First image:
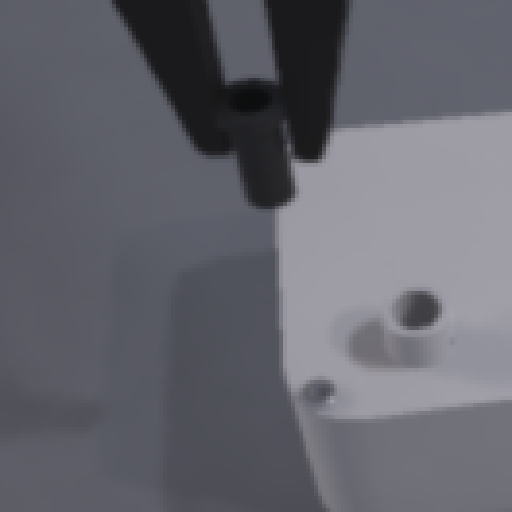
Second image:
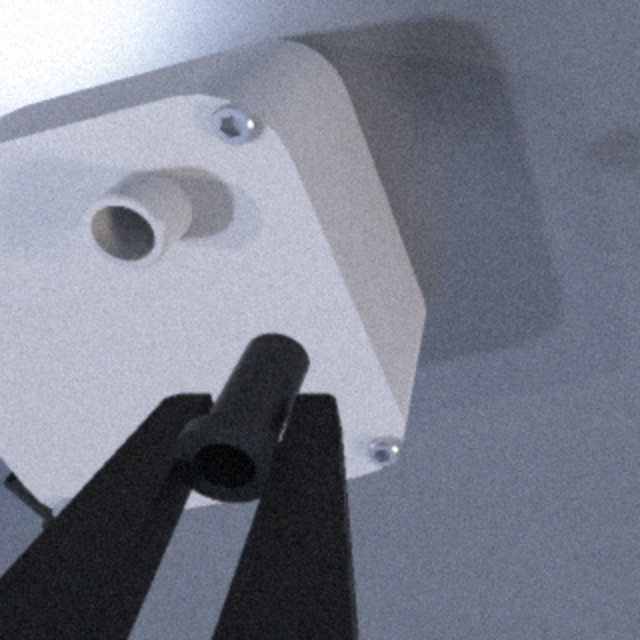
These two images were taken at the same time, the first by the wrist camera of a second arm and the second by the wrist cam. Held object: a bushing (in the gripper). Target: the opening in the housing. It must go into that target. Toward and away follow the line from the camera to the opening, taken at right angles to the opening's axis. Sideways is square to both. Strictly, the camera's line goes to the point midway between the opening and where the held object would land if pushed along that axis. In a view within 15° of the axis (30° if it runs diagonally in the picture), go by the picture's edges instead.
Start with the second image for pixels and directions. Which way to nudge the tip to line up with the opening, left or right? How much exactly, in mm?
24 mm left
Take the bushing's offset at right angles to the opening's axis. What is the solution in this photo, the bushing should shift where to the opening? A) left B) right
A
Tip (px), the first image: (270, 192)
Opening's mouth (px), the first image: (416, 309)
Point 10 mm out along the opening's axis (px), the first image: (411, 266)
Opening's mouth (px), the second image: (123, 233)
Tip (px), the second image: (277, 359)
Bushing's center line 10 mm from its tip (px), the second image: (249, 416)
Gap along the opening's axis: 14 mm
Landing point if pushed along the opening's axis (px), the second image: (306, 297)
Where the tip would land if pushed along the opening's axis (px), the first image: (286, 255)
